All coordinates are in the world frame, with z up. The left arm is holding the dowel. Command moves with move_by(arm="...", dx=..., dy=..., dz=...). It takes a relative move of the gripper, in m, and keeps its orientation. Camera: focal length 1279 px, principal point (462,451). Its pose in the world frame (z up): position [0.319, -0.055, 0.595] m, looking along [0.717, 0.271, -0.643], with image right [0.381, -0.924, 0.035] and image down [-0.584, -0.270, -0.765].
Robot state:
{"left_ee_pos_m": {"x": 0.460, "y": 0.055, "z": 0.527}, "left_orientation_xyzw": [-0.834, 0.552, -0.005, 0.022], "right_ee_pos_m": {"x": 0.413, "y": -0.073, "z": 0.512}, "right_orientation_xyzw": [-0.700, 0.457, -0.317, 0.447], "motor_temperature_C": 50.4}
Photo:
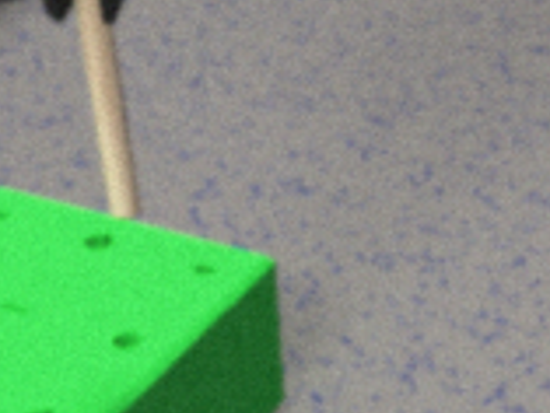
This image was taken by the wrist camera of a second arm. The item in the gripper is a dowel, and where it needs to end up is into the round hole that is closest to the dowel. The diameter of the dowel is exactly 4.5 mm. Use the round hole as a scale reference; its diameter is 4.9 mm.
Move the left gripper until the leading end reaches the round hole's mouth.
move_by(arm="left", dx=-0.002, dy=0.002, dz=-0.023)

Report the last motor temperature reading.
50.4 C

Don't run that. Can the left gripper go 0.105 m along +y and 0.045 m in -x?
move_by(arm="left", dx=-0.045, dy=0.105, dz=0.000)
